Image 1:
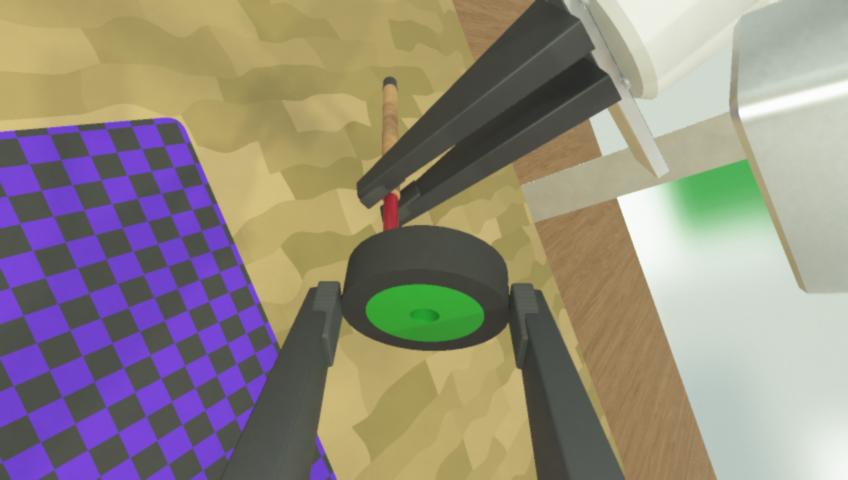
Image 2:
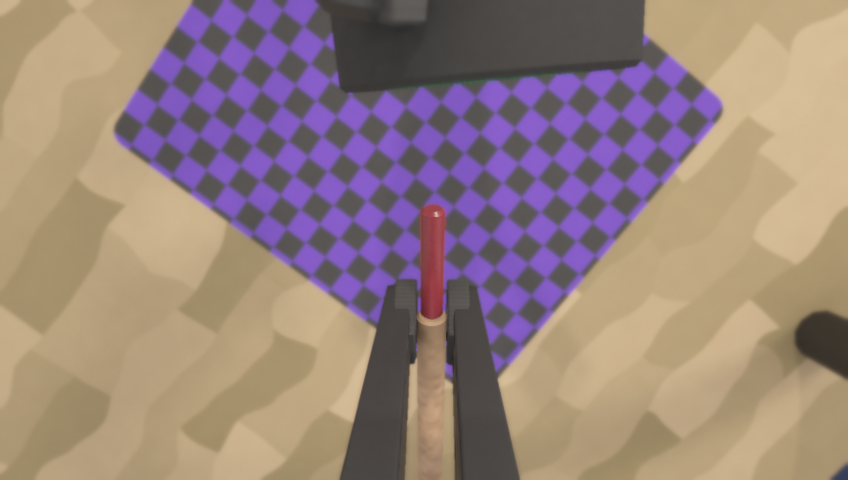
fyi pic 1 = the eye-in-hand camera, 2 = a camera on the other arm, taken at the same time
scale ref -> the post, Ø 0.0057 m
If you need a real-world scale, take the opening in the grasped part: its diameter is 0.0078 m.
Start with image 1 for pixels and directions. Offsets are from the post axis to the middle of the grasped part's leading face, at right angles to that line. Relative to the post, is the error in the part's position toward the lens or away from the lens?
Toward the lens
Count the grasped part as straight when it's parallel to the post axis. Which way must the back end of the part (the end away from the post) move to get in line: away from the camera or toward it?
Toward it
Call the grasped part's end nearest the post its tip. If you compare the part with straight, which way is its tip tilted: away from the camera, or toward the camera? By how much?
Toward the camera, 12 degrees
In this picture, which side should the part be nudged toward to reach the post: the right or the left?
It should be nudged toward the left.
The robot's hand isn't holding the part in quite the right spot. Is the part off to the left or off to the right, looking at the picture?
It's off to the right.
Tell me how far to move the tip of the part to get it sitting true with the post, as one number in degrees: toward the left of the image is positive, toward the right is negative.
6°
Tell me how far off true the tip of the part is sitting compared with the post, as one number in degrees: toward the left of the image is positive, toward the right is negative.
-6°
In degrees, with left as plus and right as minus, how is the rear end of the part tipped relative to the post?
+6°
